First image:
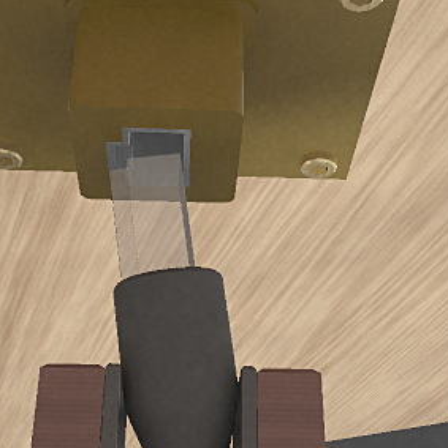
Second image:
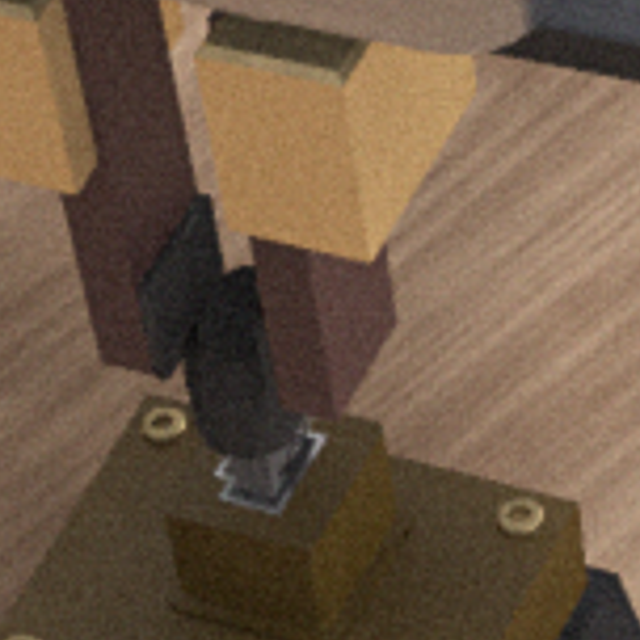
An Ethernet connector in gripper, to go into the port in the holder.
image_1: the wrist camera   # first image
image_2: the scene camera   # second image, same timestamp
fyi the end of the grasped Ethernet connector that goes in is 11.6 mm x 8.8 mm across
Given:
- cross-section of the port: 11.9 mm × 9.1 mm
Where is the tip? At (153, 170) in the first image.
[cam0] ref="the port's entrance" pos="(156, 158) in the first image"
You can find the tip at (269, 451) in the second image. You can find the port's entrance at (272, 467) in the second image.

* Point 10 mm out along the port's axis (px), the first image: (153, 225)
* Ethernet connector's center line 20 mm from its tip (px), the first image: (172, 325)
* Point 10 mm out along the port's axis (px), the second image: (261, 413)
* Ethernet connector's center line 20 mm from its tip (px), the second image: (255, 375)
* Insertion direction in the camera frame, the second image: [0.24, 0.54, 0.81]
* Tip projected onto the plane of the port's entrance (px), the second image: (271, 463)
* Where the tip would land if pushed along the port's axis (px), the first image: (154, 155)
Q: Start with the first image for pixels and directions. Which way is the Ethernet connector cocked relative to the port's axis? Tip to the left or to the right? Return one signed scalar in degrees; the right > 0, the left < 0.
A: -9
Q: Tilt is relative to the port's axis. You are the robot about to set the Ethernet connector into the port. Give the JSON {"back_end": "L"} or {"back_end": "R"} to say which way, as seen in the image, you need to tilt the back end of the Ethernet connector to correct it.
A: {"back_end": "L"}
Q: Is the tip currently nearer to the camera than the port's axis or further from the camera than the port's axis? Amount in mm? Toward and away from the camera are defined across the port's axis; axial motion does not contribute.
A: 0.6 mm nearer
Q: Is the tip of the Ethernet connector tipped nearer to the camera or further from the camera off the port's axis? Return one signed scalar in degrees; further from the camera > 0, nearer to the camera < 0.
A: -12
